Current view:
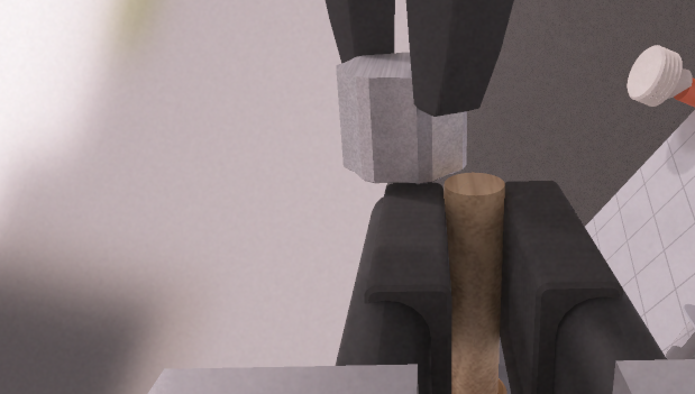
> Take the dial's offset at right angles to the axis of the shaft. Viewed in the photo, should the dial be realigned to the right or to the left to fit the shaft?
Right
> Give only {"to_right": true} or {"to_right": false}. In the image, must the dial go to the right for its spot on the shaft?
{"to_right": true}
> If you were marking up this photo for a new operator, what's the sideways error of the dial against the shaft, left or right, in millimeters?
Left, 10.5 mm
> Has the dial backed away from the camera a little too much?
Yes
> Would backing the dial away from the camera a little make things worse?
Yes
